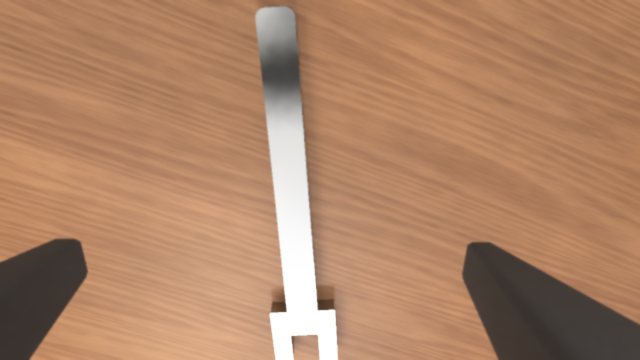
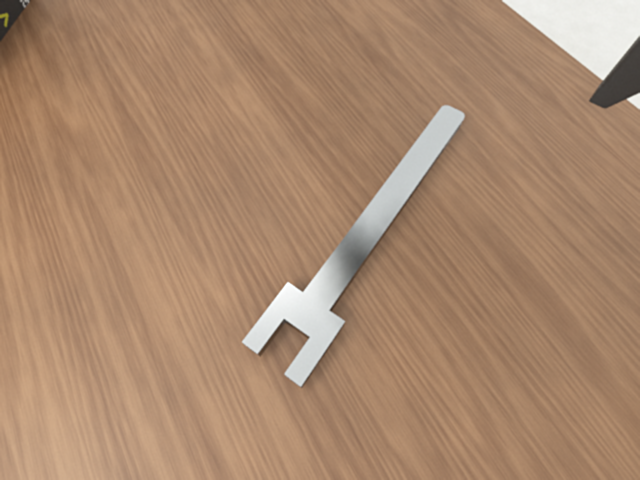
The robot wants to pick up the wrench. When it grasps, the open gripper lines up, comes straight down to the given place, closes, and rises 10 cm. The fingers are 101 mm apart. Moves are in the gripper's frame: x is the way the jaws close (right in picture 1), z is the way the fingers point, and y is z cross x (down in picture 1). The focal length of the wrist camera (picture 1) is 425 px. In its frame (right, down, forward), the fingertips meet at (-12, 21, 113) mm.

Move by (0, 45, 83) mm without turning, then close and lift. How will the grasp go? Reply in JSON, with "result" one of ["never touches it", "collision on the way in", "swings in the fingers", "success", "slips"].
{"result": "never touches it"}

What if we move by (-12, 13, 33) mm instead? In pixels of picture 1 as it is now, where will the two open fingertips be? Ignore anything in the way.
(104, 235) and (394, 237)

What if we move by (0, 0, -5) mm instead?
(75, 269) and (470, 272)

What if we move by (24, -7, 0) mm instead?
(172, 233) and (560, 237)

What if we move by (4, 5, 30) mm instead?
(145, 217) and (446, 220)
